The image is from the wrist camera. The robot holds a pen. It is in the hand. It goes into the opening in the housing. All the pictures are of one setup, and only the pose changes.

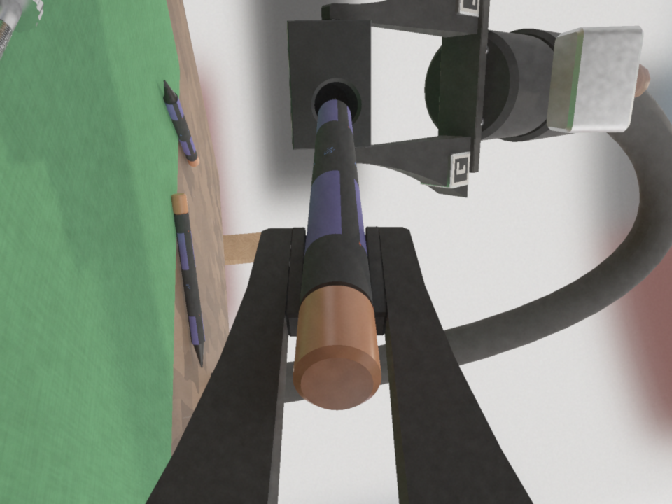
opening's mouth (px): [336, 104]
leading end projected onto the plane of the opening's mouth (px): [333, 99]

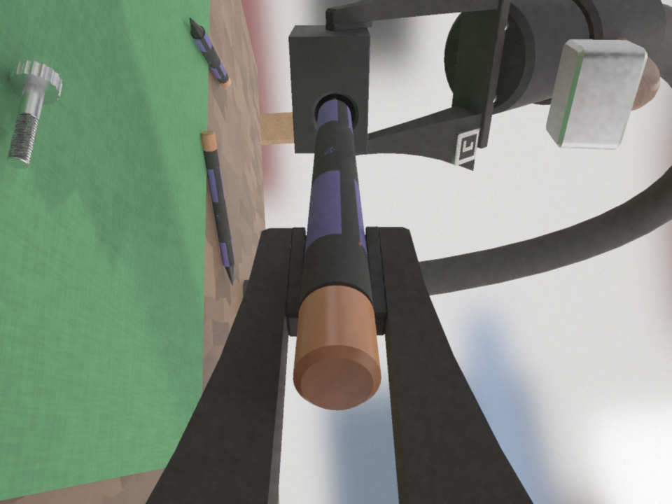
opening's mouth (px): [335, 115]
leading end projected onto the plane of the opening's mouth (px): [334, 91]

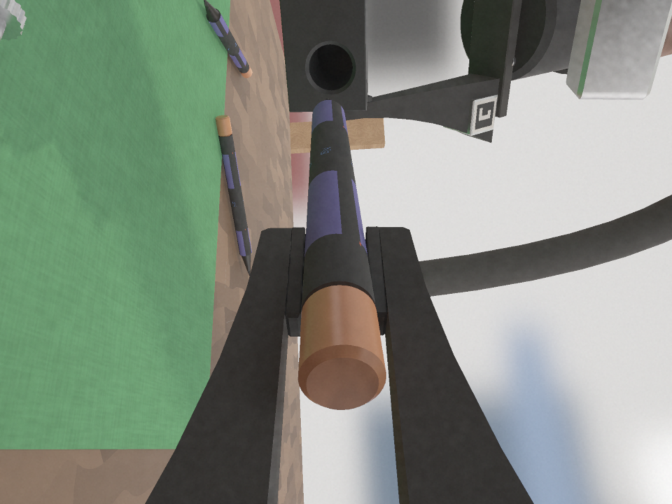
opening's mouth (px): [330, 68]
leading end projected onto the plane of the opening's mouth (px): [329, 94]

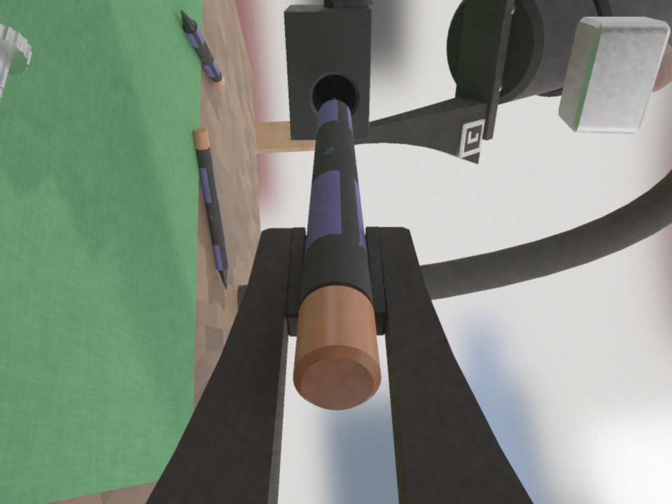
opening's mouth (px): [334, 98]
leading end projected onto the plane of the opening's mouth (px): [334, 98]

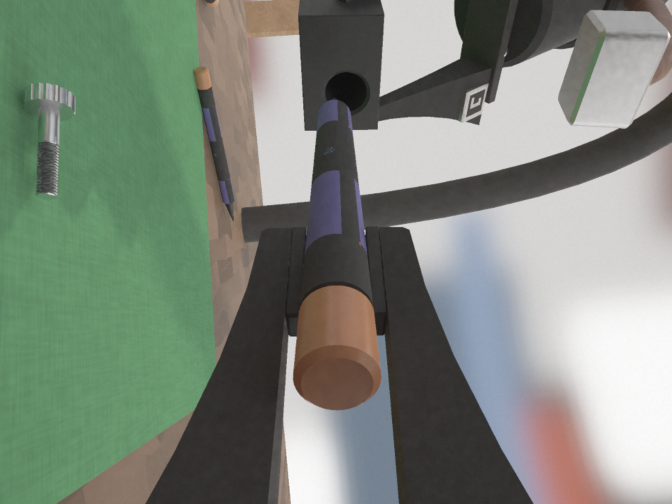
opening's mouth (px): [346, 94]
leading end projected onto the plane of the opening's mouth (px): [333, 85]

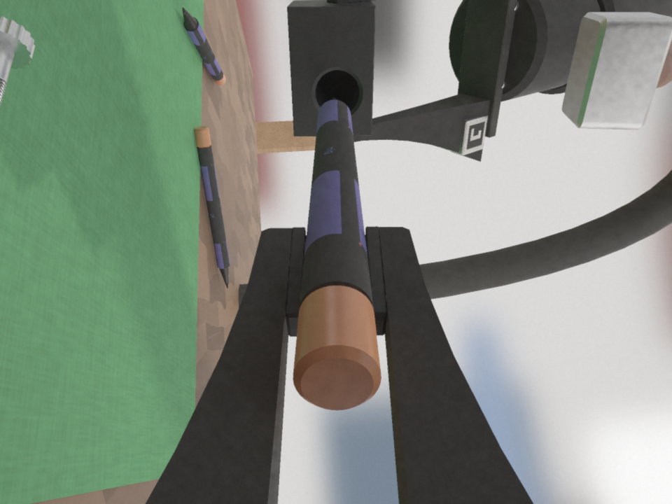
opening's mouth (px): [337, 94]
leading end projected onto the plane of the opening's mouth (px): [334, 98]

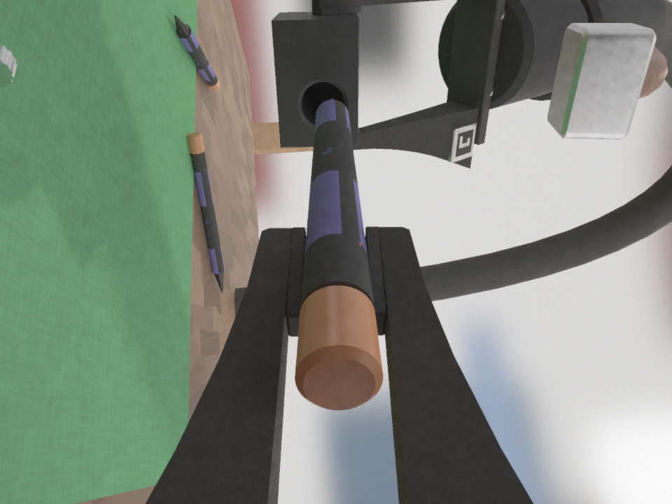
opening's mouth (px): [322, 105]
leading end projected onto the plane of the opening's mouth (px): [331, 98]

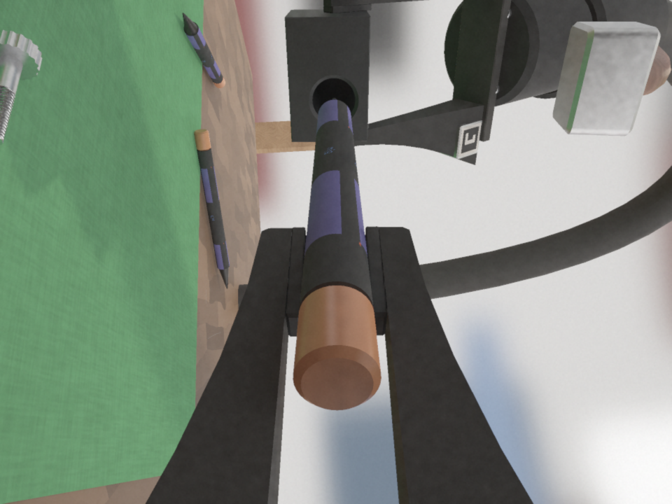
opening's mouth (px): [333, 101]
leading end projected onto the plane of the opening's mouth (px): [334, 95]
